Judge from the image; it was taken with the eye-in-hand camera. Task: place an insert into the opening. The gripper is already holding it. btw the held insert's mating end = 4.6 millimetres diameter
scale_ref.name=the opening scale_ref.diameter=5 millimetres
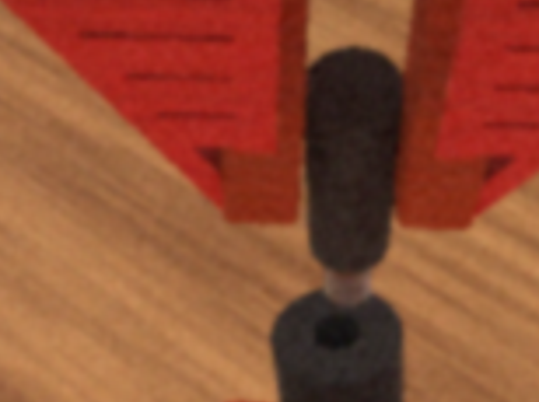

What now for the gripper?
Tilt the insert's back end 3 degrees to the left and 11 degrees away from the viewer, pivoting on its leading end. Shift the insert 1.4 mm to the left. Then slide it straight in.
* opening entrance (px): (336, 331)
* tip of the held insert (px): (347, 287)
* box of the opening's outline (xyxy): [312, 313, 360, 350]
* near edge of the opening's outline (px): (337, 350)
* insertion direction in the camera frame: [0.09, 0.55, 0.83]
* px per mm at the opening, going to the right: 9.8
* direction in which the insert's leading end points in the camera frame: [0.04, 0.38, 0.92]
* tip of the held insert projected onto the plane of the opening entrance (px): (350, 334)
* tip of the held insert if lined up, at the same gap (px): (332, 285)
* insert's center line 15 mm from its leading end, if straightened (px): (340, 166)
